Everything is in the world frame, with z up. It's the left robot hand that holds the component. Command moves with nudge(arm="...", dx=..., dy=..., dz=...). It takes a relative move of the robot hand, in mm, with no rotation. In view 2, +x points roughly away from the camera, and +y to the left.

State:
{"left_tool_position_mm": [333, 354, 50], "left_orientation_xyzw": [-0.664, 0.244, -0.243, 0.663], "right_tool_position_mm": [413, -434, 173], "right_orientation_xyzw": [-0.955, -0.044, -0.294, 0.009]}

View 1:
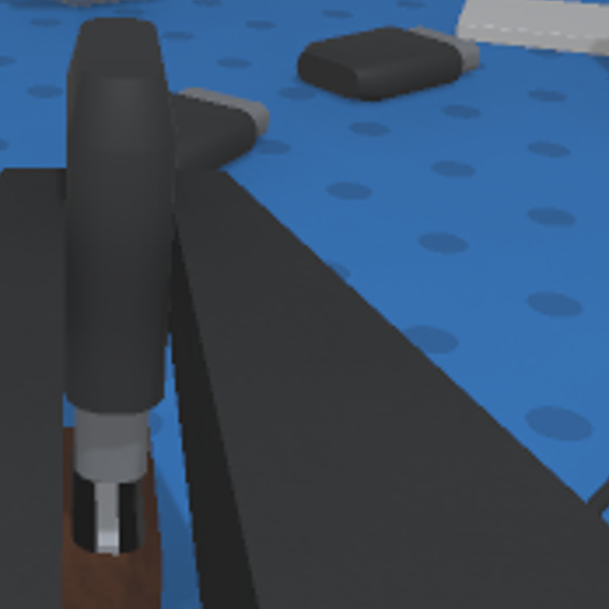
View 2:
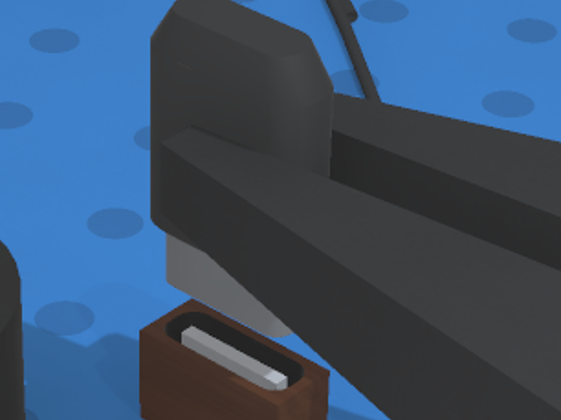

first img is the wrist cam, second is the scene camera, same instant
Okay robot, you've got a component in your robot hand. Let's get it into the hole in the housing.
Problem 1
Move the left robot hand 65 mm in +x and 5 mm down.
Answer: nudge(arm="left", dx=65, dy=0, dz=-5)
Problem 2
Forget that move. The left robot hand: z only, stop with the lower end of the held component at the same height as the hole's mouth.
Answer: nudge(arm="left", dx=0, dy=0, dz=-9)
